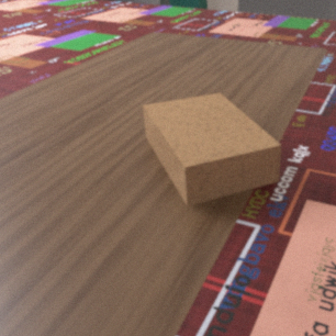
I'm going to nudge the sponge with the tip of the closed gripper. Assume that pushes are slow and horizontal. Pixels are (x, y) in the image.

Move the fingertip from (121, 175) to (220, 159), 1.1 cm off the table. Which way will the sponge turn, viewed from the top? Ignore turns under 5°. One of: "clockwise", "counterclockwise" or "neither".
counterclockwise
